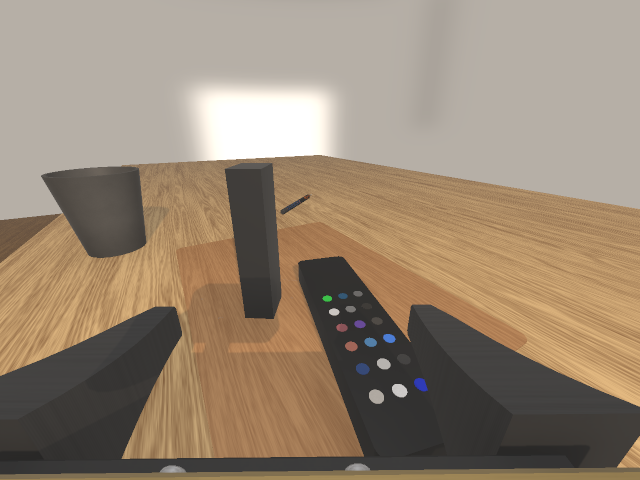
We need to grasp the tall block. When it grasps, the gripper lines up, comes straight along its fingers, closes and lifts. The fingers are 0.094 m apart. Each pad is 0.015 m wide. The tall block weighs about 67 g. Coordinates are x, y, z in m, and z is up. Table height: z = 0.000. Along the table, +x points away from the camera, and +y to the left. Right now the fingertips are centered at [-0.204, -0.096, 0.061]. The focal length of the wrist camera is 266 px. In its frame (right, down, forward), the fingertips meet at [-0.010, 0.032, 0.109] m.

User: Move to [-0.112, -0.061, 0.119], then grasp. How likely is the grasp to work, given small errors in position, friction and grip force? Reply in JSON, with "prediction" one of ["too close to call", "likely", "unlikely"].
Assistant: {"prediction": "too close to call"}
